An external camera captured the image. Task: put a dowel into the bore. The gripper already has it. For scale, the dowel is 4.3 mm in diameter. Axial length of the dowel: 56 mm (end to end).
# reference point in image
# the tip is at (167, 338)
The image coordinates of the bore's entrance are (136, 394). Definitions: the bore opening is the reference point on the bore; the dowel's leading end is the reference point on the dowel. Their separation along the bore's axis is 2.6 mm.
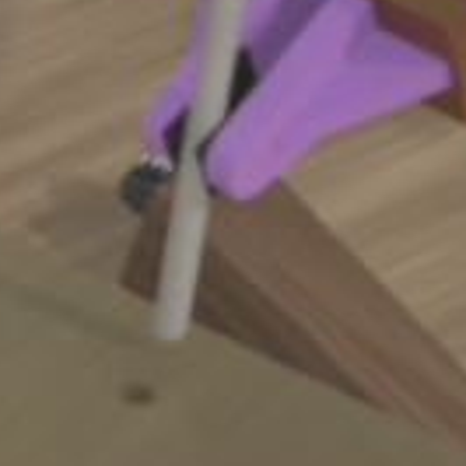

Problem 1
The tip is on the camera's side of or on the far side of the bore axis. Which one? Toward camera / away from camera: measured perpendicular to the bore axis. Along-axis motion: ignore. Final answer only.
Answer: far side
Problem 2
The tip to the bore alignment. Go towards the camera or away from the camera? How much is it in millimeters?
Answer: towards, 9.5 mm
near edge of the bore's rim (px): (135, 405)
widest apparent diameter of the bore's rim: 38 px
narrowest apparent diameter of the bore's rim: 22 px
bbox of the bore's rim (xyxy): [118, 382, 155, 405]
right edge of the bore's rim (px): (155, 396)
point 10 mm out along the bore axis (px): (147, 331)
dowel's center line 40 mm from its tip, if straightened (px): (212, 75)
